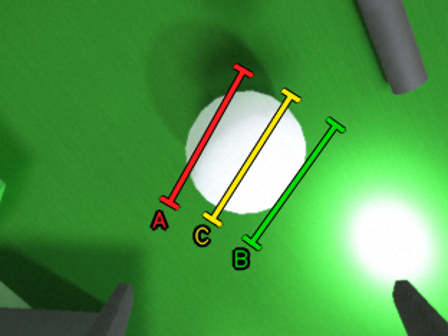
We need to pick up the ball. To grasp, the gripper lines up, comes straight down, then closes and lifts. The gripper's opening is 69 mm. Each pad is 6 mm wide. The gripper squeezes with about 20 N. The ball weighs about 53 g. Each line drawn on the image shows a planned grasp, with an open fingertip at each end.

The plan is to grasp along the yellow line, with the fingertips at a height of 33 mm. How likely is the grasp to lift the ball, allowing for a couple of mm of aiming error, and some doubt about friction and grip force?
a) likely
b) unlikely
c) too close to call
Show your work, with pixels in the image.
Open fingertips: (212, 219) and (291, 95)
Way in: clear.
The fingers overlap it by 22 mm from their tips.
Width at the pads: 53 mm
Once gripped, the pads press on it about 10° from head-on.
Weight: about 53 g
Center of mass: (245, 154), 2 mm horizontally from the middle of where it's gripped
The pads can hold that.
Answer: a
